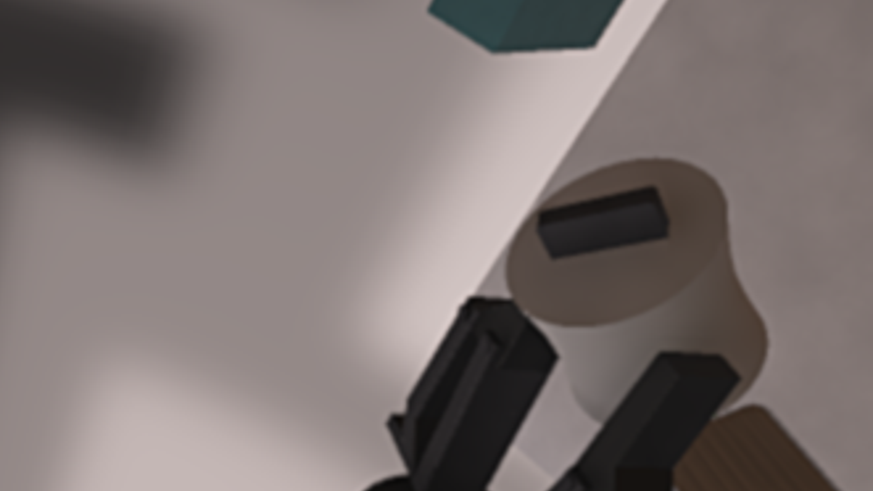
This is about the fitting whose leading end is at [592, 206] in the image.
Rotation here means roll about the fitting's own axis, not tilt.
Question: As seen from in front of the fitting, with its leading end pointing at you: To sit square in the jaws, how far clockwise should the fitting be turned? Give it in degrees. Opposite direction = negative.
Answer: -32
